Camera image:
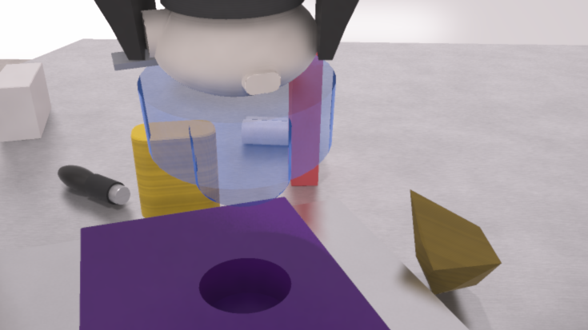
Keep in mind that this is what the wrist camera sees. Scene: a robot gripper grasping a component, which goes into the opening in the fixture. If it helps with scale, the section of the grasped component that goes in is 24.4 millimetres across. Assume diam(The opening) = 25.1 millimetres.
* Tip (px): (243, 179)
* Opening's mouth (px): (245, 283)
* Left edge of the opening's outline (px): (199, 285)
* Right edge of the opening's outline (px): (291, 281)
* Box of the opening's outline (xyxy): [199, 257, 291, 313]
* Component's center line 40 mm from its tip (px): (234, 22)
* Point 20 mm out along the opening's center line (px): (243, 219)
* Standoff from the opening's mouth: 28.5 mm
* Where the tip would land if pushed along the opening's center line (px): (246, 270)
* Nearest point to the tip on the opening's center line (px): (242, 189)

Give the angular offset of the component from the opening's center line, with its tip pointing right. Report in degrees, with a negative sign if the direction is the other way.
1

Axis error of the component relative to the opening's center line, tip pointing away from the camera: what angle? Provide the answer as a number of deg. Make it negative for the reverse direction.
10

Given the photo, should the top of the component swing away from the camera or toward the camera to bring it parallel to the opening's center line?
Away

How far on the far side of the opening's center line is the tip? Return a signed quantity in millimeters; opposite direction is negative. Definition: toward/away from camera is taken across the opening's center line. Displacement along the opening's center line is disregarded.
6.2
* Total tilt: 10°
